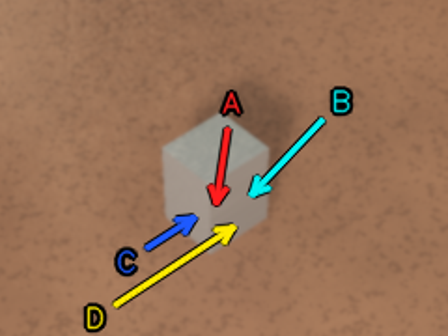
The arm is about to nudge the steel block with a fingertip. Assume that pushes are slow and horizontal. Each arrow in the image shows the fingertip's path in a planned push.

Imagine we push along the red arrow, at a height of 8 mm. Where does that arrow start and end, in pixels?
From (227, 129) to (216, 202)

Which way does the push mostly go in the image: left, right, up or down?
down

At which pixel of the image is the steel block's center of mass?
(216, 183)

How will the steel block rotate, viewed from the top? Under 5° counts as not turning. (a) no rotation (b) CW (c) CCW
a
